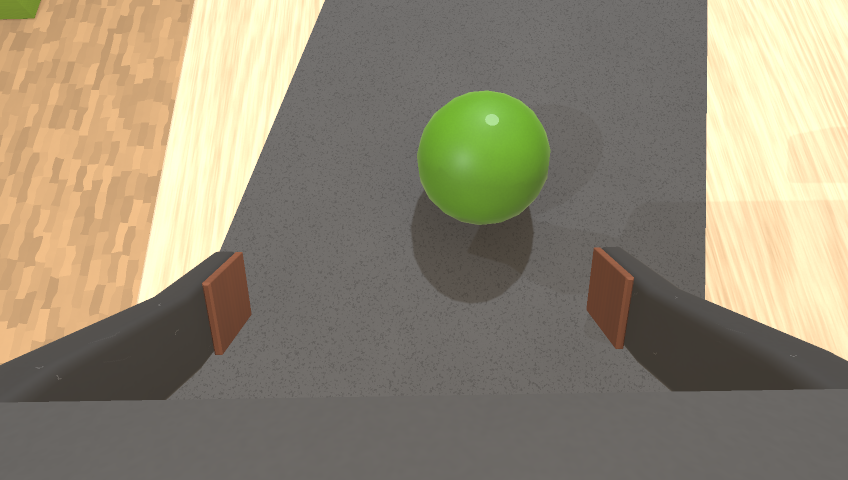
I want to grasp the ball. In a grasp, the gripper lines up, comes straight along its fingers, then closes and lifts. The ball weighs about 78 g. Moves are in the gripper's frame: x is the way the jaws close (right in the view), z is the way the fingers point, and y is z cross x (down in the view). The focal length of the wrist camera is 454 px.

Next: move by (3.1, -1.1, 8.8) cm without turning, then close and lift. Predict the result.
It's held firmly, and lifts cleanly.

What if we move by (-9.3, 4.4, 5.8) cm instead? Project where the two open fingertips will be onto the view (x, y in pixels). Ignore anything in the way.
(94, 322) and (320, 319)

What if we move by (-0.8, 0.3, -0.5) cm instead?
(216, 301) and (567, 296)

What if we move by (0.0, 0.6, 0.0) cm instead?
(250, 302) and (586, 298)

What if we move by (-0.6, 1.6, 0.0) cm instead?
(234, 331) and (563, 326)
